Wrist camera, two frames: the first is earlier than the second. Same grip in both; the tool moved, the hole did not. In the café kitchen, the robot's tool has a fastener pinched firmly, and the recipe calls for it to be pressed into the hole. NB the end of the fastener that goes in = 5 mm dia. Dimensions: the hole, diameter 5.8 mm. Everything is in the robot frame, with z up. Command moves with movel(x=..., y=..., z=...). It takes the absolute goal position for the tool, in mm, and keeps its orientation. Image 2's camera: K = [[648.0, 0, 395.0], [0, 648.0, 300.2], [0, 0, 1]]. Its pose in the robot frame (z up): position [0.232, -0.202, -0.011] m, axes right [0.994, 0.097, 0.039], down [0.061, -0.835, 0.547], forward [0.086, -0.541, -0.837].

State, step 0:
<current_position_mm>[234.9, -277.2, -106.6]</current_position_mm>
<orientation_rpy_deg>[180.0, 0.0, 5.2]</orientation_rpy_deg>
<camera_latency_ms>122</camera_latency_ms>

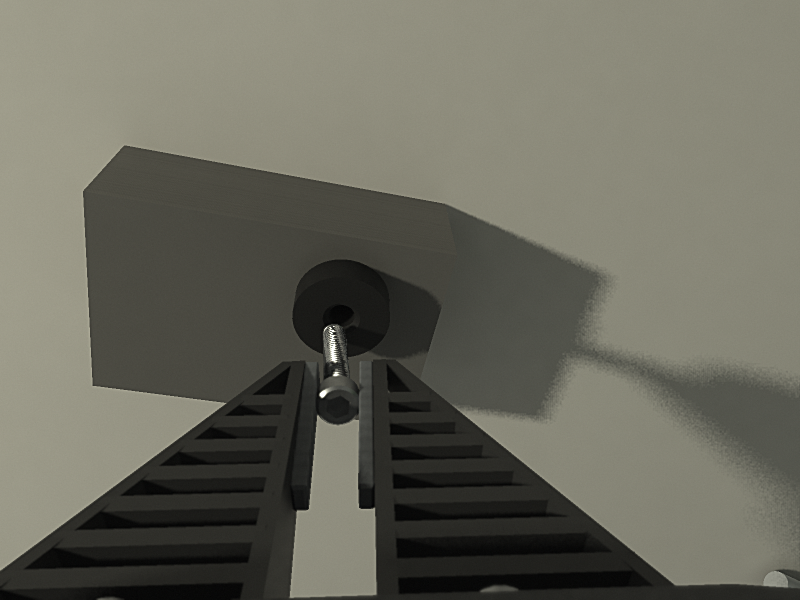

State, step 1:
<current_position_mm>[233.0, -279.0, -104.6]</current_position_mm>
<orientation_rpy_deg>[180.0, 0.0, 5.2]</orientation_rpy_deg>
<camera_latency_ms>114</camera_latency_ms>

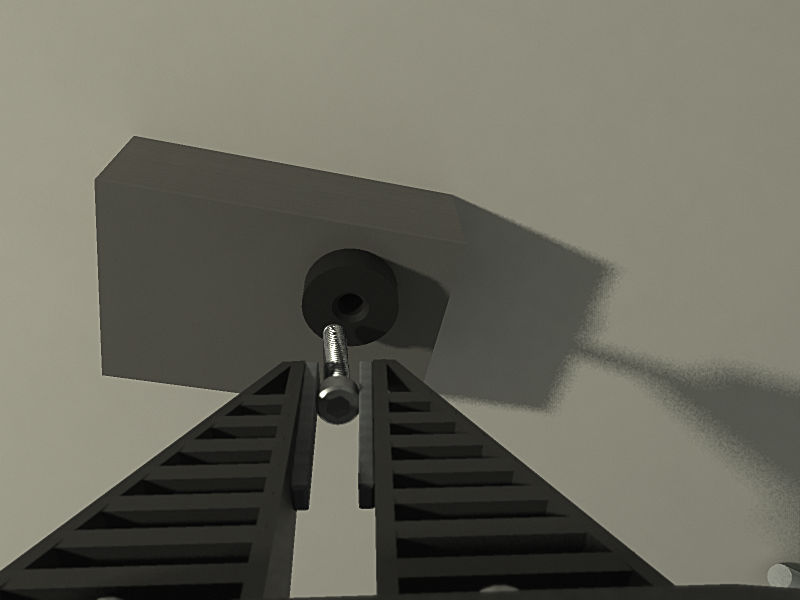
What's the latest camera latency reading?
114 ms
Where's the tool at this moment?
[233.0, -279.0, -104.6]
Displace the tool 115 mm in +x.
movel(x=348.0, y=-279.0, z=-104.6)
